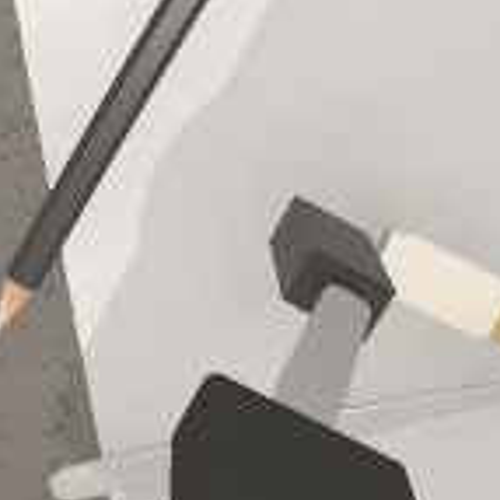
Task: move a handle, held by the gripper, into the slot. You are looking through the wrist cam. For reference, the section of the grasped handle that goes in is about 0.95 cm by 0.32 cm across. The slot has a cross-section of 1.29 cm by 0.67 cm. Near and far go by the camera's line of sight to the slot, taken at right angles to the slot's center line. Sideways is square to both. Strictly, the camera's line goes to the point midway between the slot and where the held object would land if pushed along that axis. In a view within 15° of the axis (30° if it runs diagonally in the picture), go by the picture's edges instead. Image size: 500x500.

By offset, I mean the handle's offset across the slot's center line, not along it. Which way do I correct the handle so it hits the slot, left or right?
left

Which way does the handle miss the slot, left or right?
right

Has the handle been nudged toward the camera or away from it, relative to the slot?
Toward it

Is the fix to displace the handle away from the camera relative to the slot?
Yes

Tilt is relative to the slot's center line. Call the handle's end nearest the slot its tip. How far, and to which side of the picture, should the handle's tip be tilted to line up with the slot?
10° to the left

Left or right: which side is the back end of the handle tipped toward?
Left

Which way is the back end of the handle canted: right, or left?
It's canted left.

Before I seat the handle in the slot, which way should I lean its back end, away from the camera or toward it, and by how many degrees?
Away from the camera, by 10 degrees.
